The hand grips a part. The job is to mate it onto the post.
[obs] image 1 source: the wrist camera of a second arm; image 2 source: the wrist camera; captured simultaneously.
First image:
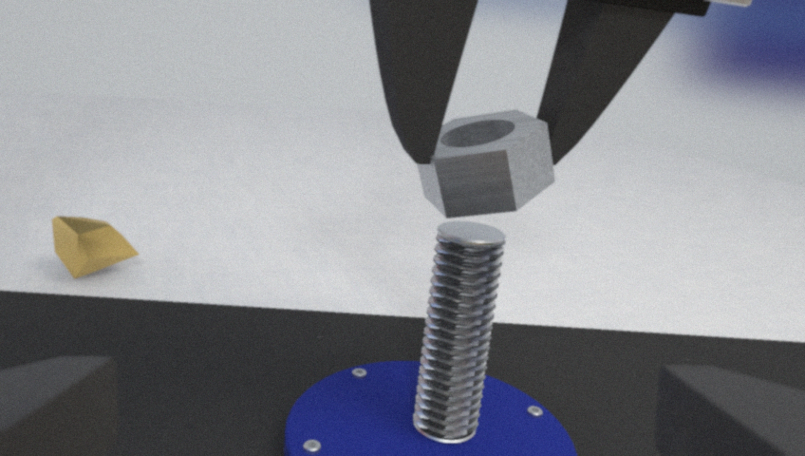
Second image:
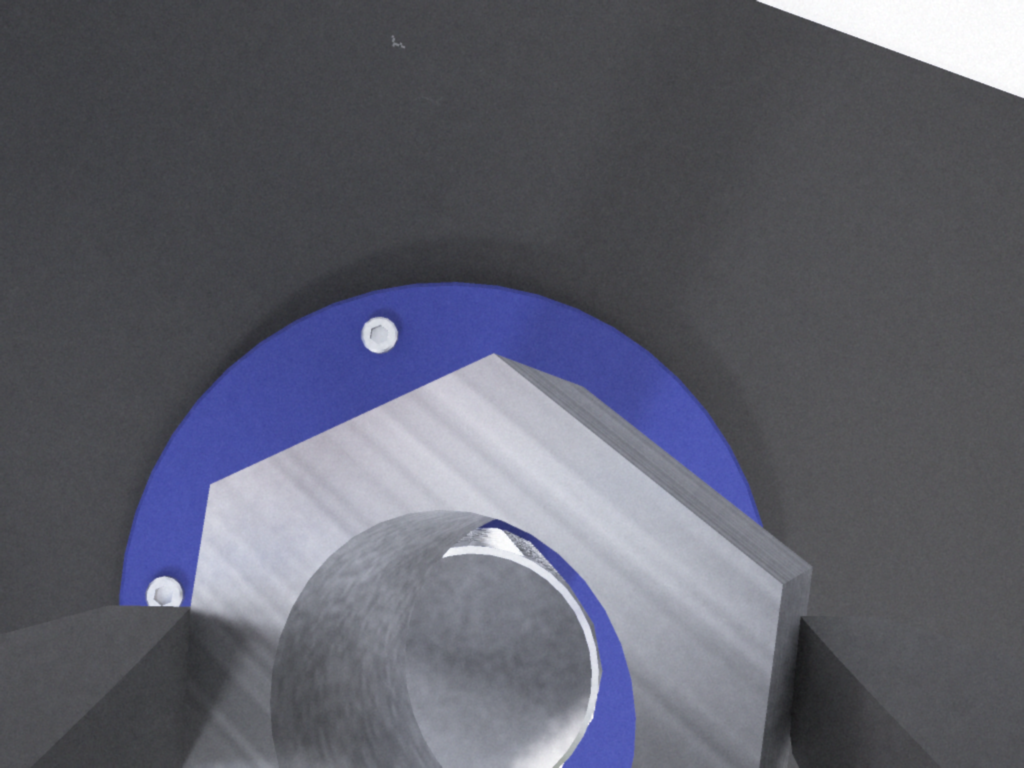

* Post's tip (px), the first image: (471, 230)
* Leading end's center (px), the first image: (488, 190)
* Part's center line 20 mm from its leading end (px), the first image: (477, 134)
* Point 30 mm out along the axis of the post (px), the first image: (483, 141)
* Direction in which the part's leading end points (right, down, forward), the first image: [0.23, 0.88, 0.41]
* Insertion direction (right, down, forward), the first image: [-0.10, 0.95, 0.28]
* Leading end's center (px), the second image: (545, 665)
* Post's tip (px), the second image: (472, 674)
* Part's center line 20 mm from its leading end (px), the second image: (444, 708)
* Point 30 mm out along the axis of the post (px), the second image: (460, 748)
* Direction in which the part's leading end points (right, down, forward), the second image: [0.34, 0.11, 0.93]
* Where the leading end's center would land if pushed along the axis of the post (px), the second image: (539, 644)
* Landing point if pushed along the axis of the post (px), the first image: (482, 227)
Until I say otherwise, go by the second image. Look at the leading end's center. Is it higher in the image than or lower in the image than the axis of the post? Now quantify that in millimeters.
Higher, 3 mm
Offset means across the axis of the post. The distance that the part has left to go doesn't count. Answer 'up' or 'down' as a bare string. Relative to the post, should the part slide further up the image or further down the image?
down
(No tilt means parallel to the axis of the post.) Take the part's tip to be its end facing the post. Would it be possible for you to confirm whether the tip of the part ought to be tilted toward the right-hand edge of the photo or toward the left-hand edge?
It ought to be tilted toward the left-hand edge.
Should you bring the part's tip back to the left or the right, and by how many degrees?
The left, 21°
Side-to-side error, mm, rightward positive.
6 mm
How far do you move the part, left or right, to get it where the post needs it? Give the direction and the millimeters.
6 mm left
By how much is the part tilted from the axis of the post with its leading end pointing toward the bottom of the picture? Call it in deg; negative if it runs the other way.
0
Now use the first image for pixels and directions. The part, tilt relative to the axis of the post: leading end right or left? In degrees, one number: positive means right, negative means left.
17
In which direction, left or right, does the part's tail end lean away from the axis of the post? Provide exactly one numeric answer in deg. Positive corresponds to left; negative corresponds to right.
17
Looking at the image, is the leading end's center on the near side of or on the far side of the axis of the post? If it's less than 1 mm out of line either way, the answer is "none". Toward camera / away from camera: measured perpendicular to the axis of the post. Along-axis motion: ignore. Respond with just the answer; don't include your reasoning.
Far side
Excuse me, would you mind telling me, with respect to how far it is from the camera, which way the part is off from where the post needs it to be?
Too far from the camera
